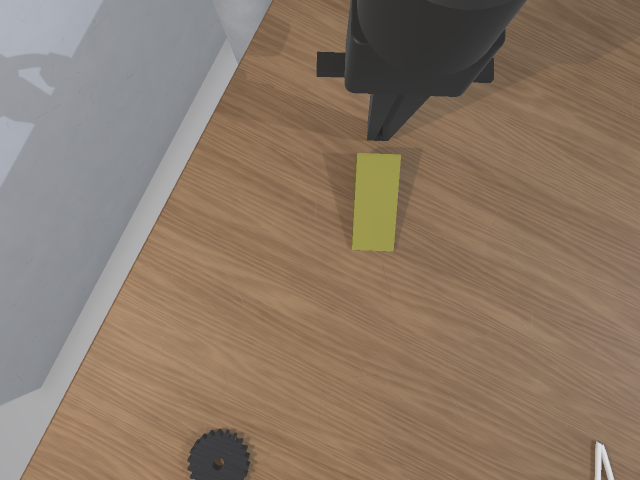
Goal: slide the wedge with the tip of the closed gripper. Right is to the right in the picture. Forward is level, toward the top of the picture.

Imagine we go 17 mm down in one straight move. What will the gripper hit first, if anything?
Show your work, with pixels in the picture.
Path of the gripper's tip: (377, 132) to (375, 138)
Height above the table: 8 mm to -9 mm
After 9 mm, a finger hits the table at (376, 143).
Answer: The table
